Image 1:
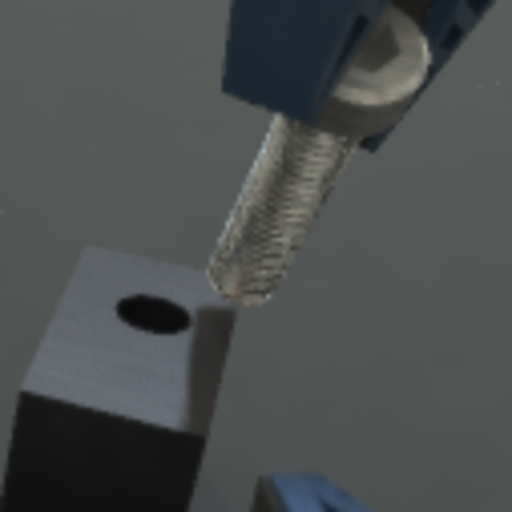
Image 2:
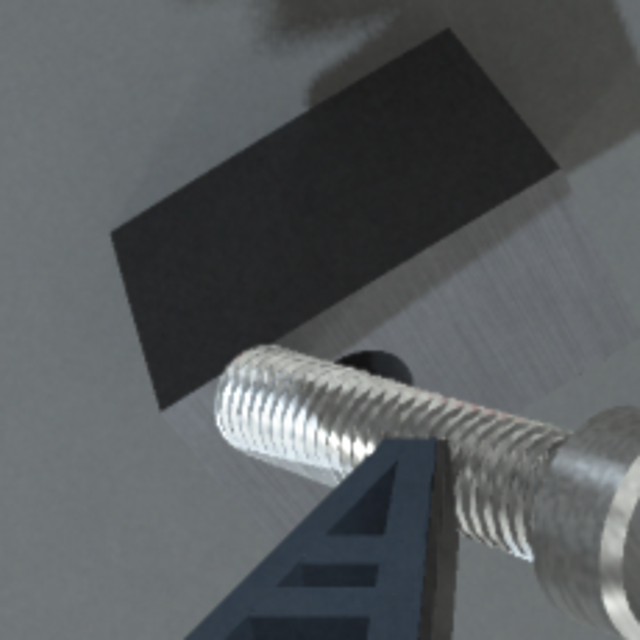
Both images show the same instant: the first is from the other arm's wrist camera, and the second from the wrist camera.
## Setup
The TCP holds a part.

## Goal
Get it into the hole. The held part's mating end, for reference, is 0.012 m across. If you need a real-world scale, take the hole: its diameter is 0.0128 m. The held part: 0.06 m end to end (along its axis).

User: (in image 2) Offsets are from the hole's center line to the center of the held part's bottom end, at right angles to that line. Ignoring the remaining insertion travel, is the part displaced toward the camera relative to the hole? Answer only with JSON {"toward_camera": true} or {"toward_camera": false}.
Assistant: {"toward_camera": true}
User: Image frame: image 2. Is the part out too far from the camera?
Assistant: No
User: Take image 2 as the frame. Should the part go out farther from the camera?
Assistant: Yes
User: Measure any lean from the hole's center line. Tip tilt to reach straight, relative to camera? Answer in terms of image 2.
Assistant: 13° toward the camera.
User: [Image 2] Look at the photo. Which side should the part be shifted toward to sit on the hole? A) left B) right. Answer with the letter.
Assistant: B
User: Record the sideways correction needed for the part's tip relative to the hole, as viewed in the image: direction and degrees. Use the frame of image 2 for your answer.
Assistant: Right, 28°
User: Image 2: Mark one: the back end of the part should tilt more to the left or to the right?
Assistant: left
